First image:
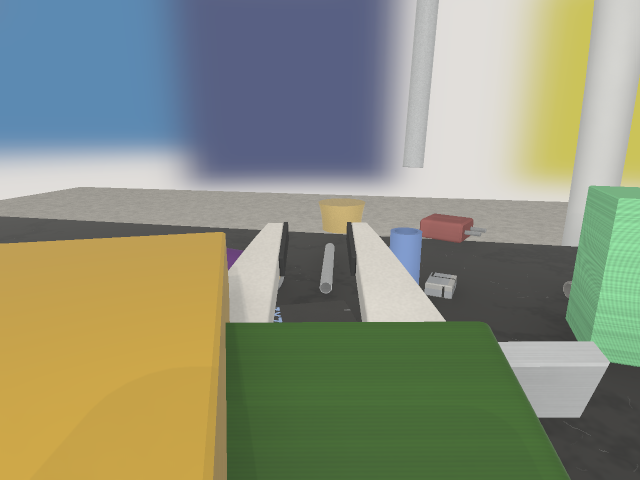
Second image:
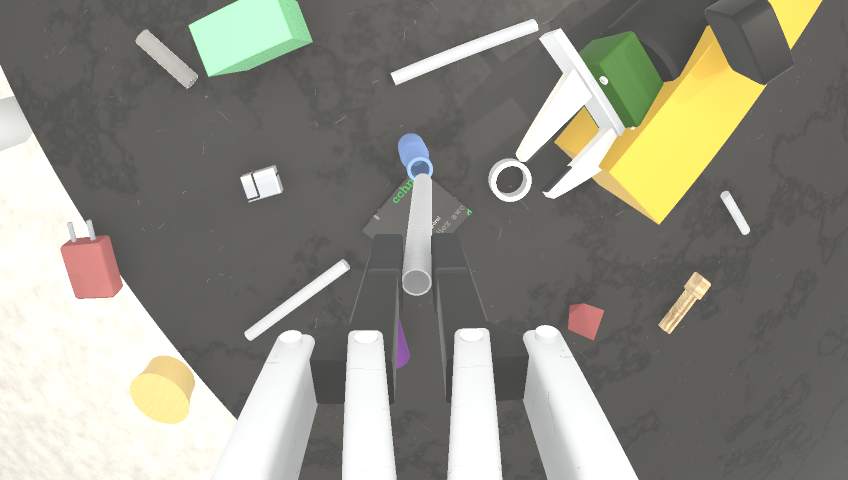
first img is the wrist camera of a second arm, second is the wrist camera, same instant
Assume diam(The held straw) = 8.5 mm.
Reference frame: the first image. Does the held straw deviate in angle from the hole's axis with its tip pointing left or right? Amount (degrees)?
1.8° left
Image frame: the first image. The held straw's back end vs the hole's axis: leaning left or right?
right
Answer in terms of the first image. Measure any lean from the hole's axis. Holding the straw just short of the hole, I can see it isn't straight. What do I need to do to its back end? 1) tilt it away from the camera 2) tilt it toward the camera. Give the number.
2
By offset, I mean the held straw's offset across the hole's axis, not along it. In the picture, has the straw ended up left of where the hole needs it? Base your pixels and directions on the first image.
No
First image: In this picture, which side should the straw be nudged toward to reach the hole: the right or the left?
It should be nudged toward the left.
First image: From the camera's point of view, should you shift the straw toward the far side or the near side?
The near side
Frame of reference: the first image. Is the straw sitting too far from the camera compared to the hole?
Yes
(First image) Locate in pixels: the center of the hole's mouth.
[406, 231]
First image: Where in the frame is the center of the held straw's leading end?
[412, 167]
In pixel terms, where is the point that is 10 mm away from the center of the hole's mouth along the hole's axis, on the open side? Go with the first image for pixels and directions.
[407, 208]
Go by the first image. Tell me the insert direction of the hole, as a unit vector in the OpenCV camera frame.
[0.00, 0.96, 0.26]
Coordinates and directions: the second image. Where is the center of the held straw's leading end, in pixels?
[422, 182]
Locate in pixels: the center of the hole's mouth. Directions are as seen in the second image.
[420, 169]
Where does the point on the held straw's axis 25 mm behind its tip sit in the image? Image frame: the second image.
[421, 198]
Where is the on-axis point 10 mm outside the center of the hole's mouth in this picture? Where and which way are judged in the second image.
[422, 174]
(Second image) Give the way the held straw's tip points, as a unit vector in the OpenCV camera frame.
[0.02, -0.39, 0.92]
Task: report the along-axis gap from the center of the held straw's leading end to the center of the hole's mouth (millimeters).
27.4
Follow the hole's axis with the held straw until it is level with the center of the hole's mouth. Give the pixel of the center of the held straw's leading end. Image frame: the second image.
[417, 168]
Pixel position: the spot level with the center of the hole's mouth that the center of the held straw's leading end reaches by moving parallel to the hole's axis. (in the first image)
[409, 230]
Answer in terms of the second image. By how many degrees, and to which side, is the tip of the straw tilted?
6.6° to the right
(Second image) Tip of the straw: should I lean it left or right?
Left.
